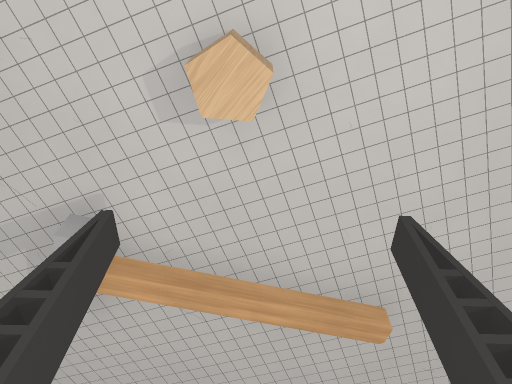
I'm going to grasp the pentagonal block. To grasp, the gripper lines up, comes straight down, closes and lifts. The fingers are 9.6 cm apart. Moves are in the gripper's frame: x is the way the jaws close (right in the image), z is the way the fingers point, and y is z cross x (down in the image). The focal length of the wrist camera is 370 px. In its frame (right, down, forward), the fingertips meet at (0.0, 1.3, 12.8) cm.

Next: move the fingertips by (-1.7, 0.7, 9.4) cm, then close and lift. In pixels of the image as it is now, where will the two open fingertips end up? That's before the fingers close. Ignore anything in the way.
(144, 139) and (312, 142)

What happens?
The fingers miss it, and close on air.
